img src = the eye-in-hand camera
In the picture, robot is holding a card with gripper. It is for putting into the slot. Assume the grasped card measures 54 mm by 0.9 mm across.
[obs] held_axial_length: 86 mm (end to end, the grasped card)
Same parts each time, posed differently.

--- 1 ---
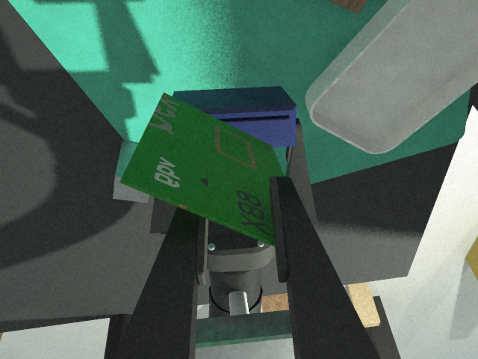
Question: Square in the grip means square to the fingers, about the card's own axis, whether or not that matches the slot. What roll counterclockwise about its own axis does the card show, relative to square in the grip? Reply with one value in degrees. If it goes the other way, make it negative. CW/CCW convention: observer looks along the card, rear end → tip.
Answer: -30
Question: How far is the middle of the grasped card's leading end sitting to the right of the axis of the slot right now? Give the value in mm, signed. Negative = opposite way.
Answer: -7.0
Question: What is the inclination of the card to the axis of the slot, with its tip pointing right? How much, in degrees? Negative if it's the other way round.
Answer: 0
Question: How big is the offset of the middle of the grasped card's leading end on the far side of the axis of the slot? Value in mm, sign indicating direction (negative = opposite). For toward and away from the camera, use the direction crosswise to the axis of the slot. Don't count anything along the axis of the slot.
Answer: -6.4
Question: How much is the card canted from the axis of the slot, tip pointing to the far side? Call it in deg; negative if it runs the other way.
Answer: 0
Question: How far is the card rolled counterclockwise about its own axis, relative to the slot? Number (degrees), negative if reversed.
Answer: -30
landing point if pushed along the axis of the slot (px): (218,109)

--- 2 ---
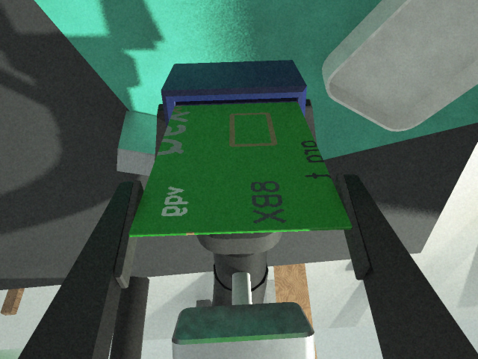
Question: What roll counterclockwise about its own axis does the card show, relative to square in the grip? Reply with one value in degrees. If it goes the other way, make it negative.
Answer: 0
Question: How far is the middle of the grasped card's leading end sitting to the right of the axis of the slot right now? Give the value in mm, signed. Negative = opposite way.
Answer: 0.0
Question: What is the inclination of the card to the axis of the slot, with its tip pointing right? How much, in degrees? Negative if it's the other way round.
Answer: 0
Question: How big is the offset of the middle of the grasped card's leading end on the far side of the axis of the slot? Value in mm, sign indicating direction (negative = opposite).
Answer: 0.0
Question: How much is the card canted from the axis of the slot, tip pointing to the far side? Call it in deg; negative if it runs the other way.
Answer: 0
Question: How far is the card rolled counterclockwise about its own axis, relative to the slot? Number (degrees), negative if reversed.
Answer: 0
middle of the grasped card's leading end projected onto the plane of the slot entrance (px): (236,101)

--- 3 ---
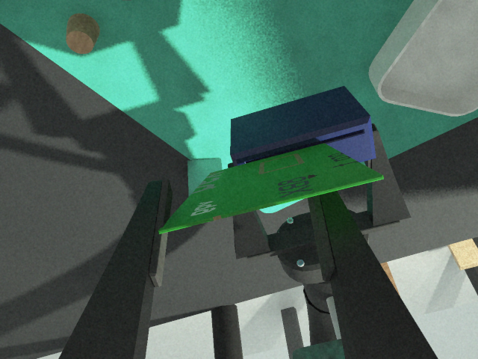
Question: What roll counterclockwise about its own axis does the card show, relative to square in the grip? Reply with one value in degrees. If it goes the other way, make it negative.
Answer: +13
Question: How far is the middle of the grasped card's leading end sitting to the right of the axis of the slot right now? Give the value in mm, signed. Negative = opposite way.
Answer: -17.5
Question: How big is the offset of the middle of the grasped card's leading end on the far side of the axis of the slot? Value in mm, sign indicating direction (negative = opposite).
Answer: +0.3
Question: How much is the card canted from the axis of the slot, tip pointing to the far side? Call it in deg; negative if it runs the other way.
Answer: +21
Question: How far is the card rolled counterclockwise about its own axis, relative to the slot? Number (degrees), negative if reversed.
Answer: -1
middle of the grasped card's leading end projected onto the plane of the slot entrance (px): (266,158)

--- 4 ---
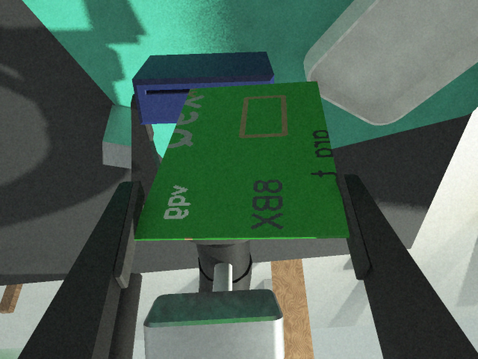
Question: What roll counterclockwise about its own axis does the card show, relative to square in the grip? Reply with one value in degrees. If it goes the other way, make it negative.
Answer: +4
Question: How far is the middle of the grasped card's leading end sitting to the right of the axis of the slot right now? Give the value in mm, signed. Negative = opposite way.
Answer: +20.7
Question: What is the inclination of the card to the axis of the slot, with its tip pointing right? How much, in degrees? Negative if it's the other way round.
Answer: +5
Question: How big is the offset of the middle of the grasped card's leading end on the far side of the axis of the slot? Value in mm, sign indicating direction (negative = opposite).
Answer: -6.5
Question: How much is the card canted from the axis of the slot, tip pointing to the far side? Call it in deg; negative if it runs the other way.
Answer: -8
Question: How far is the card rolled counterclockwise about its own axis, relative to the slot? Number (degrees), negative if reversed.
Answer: +4
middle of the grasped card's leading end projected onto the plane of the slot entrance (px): (251,77)

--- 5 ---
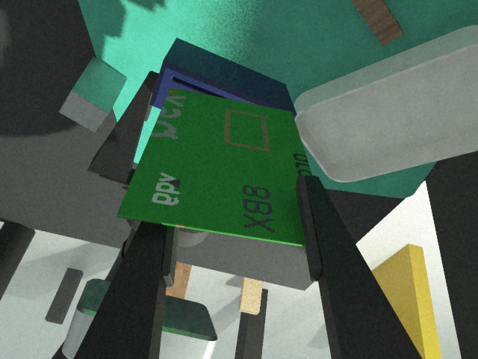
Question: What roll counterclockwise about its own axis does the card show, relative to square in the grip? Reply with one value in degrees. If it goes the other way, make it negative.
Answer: -14
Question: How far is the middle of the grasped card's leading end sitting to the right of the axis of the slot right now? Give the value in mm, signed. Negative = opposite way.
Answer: +1.1
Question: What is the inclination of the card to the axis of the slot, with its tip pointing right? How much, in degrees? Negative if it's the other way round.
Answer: 0
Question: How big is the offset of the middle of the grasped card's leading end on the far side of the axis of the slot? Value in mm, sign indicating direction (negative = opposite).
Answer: -2.7
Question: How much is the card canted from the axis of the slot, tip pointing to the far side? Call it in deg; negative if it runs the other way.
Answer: -1
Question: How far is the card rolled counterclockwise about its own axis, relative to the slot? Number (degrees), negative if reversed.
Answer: +11
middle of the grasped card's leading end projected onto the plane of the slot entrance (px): (232,95)

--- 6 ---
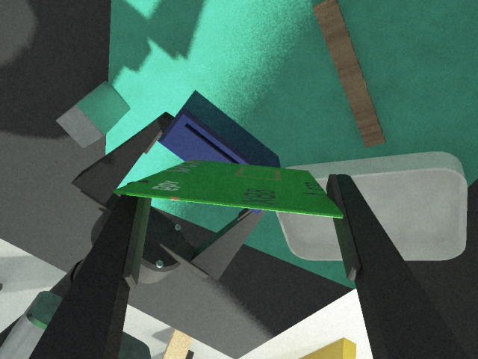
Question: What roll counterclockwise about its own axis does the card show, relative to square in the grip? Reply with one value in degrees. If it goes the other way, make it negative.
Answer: -7
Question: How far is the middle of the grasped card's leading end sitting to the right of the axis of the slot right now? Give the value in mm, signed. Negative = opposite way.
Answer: +9.2
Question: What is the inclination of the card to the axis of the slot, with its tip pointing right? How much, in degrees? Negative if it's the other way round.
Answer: +5
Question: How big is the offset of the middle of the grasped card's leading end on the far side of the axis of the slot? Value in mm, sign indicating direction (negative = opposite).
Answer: -2.0
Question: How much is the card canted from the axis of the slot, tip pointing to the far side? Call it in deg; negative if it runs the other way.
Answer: +15
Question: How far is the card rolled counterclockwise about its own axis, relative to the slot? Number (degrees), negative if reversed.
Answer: +35
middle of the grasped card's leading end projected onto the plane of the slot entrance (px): (249,155)
